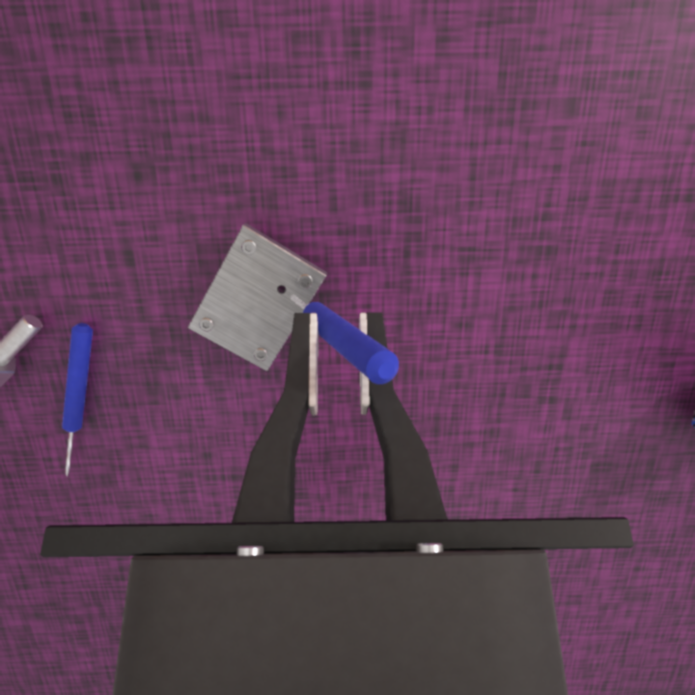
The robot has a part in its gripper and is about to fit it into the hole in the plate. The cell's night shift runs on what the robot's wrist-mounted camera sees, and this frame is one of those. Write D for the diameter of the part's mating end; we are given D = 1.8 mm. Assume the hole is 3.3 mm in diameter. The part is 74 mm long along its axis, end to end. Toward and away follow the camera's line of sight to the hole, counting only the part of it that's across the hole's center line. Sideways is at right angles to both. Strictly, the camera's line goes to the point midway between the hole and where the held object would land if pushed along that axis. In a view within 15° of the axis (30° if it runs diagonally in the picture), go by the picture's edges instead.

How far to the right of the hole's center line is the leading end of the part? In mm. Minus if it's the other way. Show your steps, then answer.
Tip at (290, 295), hole at (281, 289)
Gap along the axis ≈ 11.7 mm
Pushed straight in, it lands at (293, 287)
Its miss has a component of 10.5 px to the right
Scale that way ≈ 2.81 px/mm
Offset = 10.5 / 2.81 = 3.7 mm
So: 3.7
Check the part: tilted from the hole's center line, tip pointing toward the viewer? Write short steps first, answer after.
Tip at (290, 295)
50 mm back along its center line: (344, 337)
If it were straight, that would be at (272, 349)
The difference has a component of 32.1 px toward the viewer
At about 3.83 px/mm, that's 32.1 / 3.83 = 8.4 mm
Its back end leans asin(8.4 / 50) = 10° that way, so its tip points away from the viewer
So: No
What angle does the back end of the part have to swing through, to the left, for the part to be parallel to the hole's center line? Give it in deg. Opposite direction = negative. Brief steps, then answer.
Tip at (290, 295)
50 mm back along its center line: (344, 337)
If it were straight, that would be at (272, 349)
The difference has a component of 62.8 px to the right
At about 4.08 px/mm, that's 62.8 / 4.08 = 15.4 mm
Its back end leans asin(15.4 / 50) = 18° that way, so its tip points to the left
So: 18
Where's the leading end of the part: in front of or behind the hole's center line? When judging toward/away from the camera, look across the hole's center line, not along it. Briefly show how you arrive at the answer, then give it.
Tip at (290, 295), hole at (281, 289)
Gap along the axis ≈ 11.7 mm
Pushed straight in, it lands at (293, 287)
Its miss has a component of 6.5 px toward the viewer
Scale that way ≈ 2.68 px/mm
Offset = 6.5 / 2.68 = 2.4 mm
So: In front
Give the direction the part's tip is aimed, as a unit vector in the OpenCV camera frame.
[-0.37, -0.30, 0.88]
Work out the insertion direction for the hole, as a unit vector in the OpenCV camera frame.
[-0.02, -0.36, 0.93]
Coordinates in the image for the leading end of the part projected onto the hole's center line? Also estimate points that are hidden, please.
(277, 298)
